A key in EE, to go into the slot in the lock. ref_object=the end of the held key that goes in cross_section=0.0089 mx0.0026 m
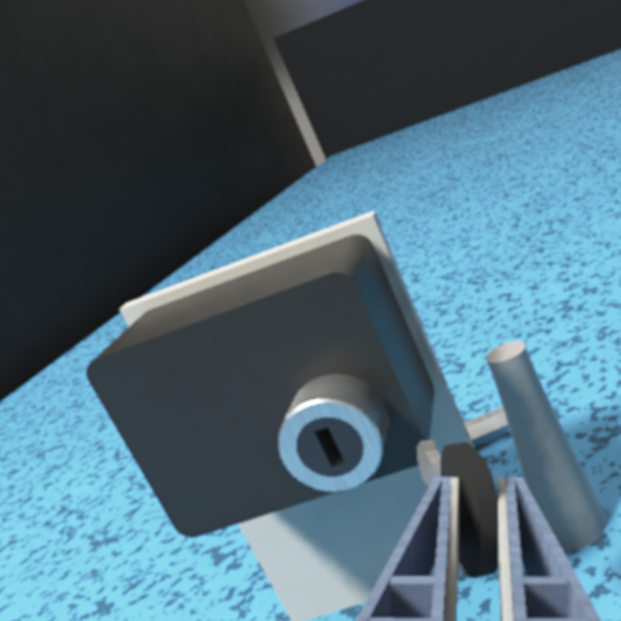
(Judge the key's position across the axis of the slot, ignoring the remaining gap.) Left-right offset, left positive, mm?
-20 mm
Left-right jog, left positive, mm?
20 mm
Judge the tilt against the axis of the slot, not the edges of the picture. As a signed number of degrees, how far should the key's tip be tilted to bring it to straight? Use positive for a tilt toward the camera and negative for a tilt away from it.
+13°
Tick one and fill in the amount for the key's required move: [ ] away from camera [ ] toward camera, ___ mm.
Away from camera, 5 mm
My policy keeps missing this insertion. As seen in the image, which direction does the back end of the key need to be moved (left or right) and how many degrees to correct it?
Left, 17 degrees
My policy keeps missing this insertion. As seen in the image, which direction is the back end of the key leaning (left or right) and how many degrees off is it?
Right, 17 degrees
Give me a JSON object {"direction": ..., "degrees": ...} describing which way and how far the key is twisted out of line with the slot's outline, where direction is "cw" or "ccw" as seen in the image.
{"direction": "cw", "degrees": 20}
